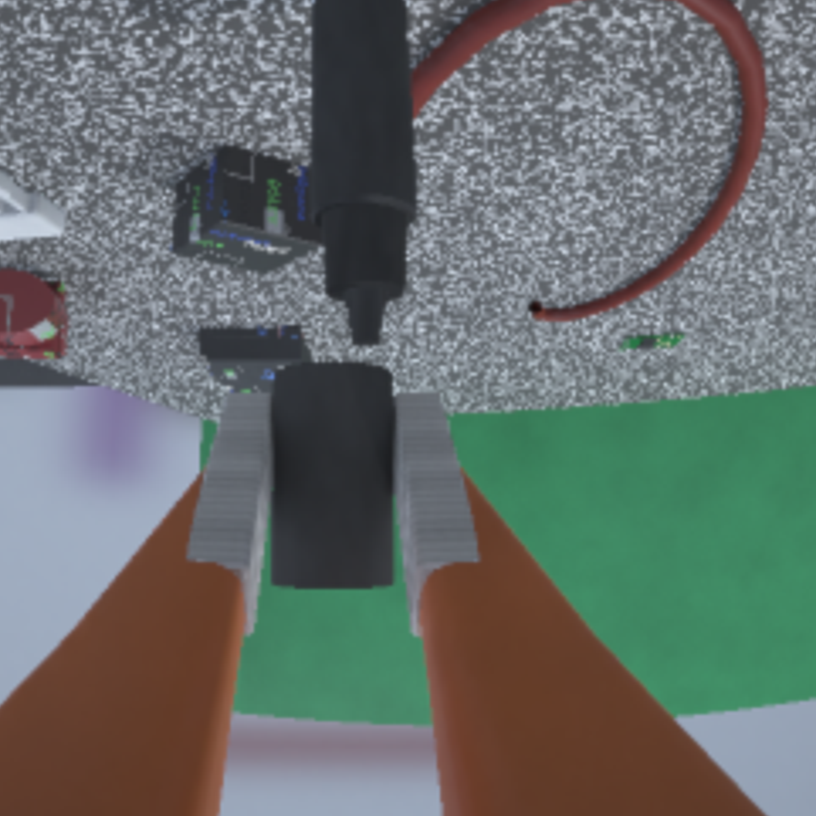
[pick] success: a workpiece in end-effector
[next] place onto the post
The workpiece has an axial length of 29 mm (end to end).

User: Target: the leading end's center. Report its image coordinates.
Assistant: (333, 372)
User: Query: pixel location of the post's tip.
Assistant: (365, 343)
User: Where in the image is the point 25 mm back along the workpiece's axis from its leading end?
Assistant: (332, 555)
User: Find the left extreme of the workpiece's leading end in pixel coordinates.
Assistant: (274, 372)
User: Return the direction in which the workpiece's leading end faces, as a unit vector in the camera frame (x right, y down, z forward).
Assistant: [0.01, -0.95, 0.30]
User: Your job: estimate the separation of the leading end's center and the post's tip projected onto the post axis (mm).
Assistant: 5 mm
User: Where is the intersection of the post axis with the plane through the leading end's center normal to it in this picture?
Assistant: (366, 377)
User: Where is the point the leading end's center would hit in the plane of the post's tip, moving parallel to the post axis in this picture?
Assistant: (333, 338)
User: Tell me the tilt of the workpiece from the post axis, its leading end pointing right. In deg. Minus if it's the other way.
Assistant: 0
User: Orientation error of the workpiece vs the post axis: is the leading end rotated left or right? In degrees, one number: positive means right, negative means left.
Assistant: 0
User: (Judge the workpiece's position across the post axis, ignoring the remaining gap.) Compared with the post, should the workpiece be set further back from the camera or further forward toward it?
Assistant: Further back
